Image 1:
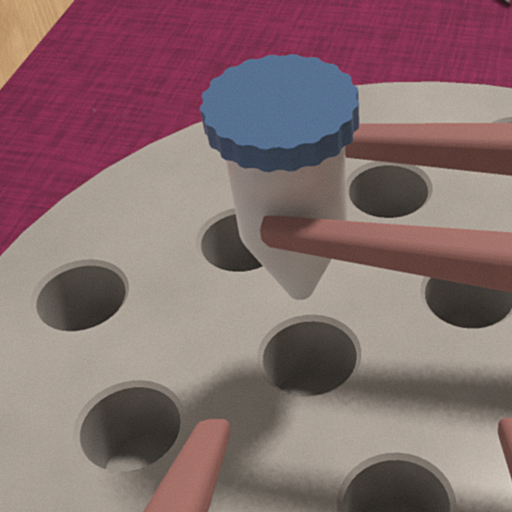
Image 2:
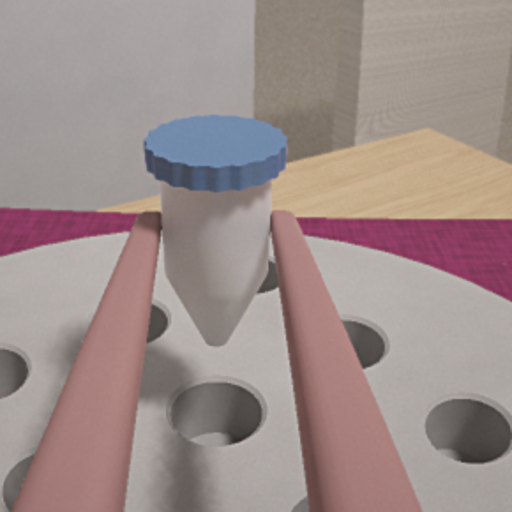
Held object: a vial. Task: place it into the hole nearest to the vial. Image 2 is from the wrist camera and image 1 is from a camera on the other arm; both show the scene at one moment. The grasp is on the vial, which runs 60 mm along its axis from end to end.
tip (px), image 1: [300, 290]
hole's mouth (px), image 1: [309, 354]
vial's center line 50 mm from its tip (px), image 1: [283, 136]
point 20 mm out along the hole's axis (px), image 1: [304, 309]
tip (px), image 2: [216, 339]
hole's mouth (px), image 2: [216, 409]
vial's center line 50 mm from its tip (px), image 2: [215, 175]
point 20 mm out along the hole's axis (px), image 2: [216, 360]
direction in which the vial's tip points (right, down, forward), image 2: [0.01, 0.92, 0.40]
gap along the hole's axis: 27.5 mm
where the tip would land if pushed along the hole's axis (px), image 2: [216, 407]
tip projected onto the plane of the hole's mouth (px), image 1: [307, 354]
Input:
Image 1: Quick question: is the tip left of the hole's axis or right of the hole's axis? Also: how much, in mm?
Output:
left, 0.5 mm
